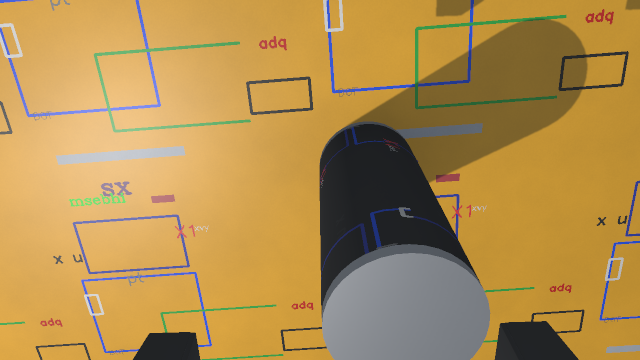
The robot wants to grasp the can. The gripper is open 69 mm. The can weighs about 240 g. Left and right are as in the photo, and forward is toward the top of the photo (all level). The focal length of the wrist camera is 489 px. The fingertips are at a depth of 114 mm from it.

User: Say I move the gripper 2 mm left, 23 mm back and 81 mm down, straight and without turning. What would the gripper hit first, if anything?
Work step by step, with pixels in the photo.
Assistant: Path of the gripper's tip: (347, 350) to (329, 249)
Height above the table: 169 mm to 88 mm
After 37 mm, a finger hits the can at (454, 271).
Answer: The can

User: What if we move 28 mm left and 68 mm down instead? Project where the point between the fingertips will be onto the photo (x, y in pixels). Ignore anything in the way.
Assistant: (258, 215)

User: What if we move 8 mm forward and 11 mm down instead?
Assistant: (345, 293)

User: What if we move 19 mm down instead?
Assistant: (343, 300)
